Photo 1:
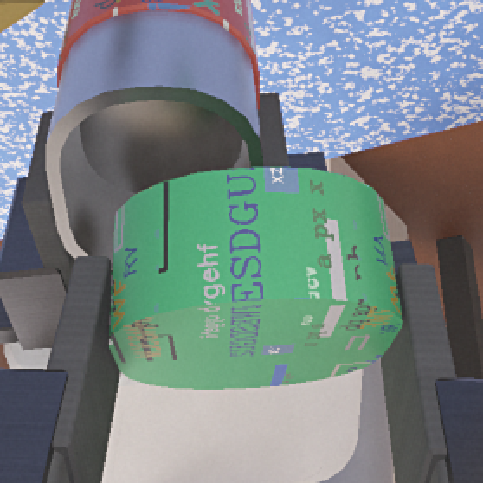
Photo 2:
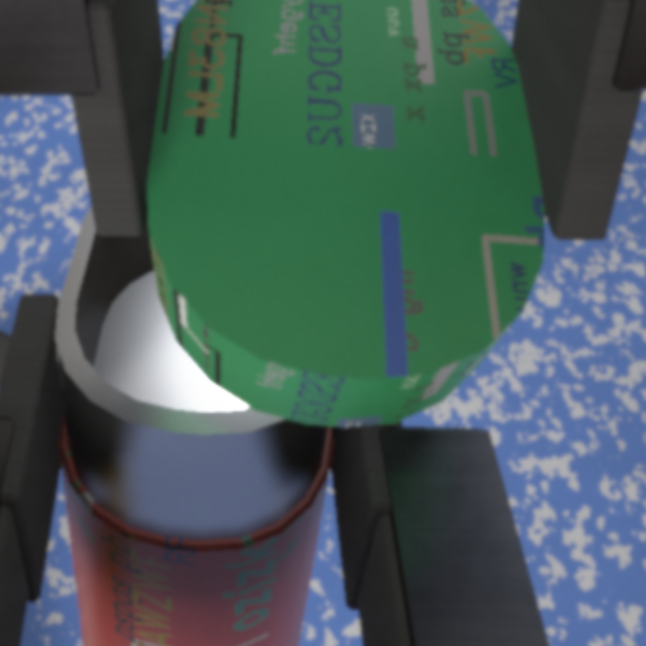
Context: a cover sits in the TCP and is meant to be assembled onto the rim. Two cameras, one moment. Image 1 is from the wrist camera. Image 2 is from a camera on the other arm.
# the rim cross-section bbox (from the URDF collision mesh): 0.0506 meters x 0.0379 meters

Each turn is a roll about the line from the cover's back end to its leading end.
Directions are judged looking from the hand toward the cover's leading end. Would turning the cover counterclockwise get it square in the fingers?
yes
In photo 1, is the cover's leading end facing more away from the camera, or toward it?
away
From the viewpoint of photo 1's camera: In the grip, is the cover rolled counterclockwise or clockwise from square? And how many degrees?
2° clockwise
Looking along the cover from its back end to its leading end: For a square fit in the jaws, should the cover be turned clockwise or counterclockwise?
counterclockwise
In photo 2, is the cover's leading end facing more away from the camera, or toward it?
away
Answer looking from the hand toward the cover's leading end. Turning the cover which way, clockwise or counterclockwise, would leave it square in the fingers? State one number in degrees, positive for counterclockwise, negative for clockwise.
2
